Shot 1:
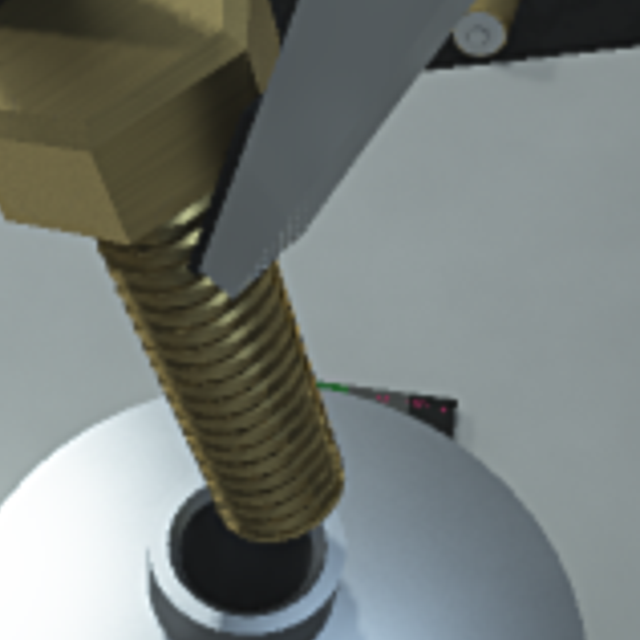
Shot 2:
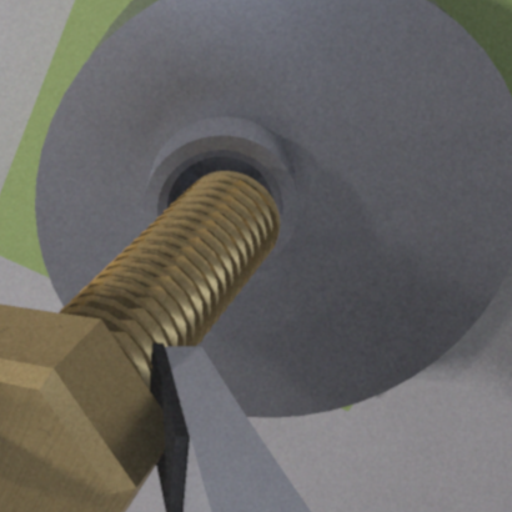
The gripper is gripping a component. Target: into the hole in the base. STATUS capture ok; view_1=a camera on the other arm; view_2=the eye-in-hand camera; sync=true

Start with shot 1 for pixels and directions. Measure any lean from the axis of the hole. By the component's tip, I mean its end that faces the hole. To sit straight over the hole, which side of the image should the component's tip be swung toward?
Left

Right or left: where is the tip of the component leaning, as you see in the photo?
right

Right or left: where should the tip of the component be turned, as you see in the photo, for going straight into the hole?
left

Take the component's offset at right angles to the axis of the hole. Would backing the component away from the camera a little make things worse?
Yes

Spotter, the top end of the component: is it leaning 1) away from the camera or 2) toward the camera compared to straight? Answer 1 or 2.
1

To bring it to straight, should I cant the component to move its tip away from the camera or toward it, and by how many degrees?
Tip away from the camera, 6°

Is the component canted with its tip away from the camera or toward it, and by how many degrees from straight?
Tip toward the camera, 6°

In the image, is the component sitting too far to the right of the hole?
Yes

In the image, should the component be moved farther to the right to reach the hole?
No
